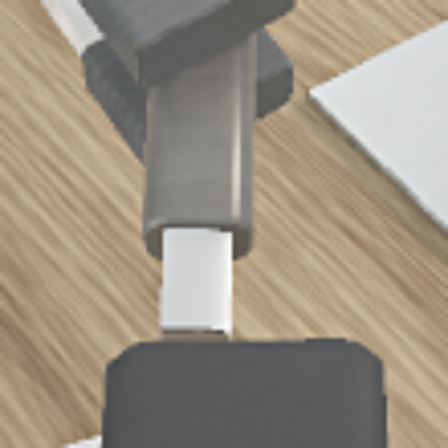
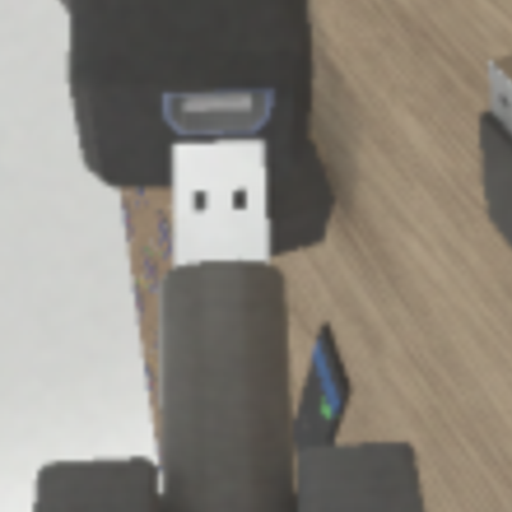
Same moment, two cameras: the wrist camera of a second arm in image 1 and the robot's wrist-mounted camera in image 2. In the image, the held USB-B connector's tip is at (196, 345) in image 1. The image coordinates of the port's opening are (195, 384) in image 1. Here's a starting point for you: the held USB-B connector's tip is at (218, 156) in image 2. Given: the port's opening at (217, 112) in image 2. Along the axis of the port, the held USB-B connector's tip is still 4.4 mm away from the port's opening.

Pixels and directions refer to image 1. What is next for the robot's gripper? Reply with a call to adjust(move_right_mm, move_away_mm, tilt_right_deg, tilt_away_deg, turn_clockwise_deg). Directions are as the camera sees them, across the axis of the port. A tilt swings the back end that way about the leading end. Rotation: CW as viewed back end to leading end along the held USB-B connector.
adjust(0.0, 0.0, 0, 0, 0)
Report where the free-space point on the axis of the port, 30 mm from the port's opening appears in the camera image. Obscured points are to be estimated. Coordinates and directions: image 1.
(201, 136)
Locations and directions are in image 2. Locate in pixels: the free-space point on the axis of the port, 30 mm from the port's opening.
(227, 441)
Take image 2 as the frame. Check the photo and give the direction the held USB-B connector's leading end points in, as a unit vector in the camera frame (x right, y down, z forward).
[-0.07, -0.83, 0.56]
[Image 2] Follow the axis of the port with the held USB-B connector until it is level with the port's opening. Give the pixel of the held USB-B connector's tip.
(217, 112)
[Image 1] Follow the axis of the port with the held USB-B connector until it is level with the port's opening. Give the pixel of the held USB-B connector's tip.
(195, 384)
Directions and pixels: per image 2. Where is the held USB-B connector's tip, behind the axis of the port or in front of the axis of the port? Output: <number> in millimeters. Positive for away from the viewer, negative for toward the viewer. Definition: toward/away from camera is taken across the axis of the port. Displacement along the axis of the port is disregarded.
0.0
